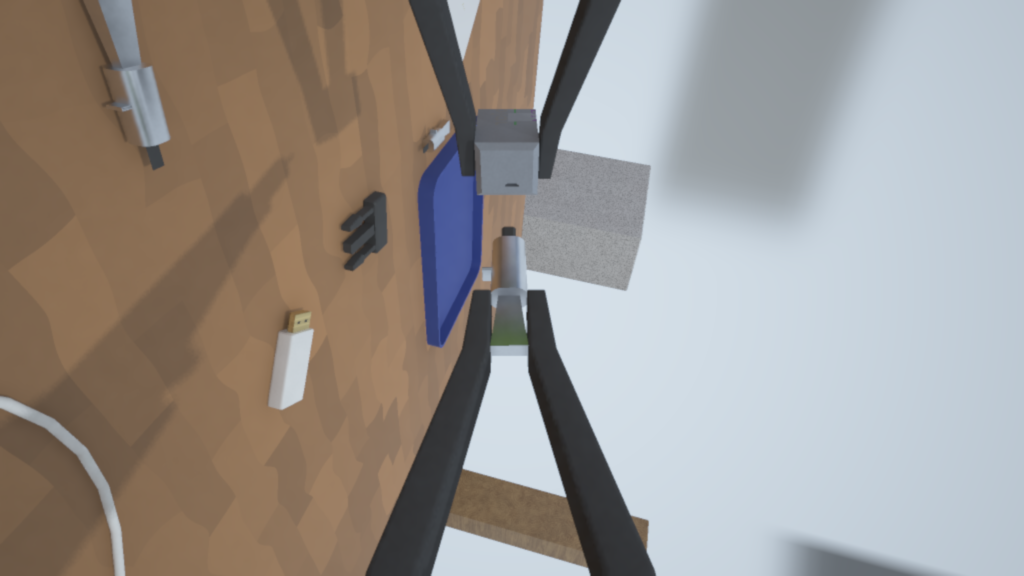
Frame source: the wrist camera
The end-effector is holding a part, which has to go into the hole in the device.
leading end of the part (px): [508, 227]
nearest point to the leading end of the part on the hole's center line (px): [512, 229]
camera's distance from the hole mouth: 19.6 cm
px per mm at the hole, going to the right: 2.8
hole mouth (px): [511, 185]
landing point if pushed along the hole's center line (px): [508, 183]
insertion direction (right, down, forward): [-0.01, -0.64, 0.77]
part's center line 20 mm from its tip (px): [508, 274]

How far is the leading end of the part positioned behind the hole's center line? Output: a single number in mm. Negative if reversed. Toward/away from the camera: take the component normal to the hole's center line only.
-1

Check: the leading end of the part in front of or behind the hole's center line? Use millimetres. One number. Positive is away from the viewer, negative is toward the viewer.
-1
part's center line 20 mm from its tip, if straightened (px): [508, 265]

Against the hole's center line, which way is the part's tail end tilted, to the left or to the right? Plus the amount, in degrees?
0.1 deg right

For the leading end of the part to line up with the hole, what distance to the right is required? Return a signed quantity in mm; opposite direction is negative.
+1
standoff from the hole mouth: 29 mm

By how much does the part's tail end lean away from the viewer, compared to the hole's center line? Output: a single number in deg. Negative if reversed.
+10.2
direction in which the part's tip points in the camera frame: [-0.01, -0.77, 0.64]
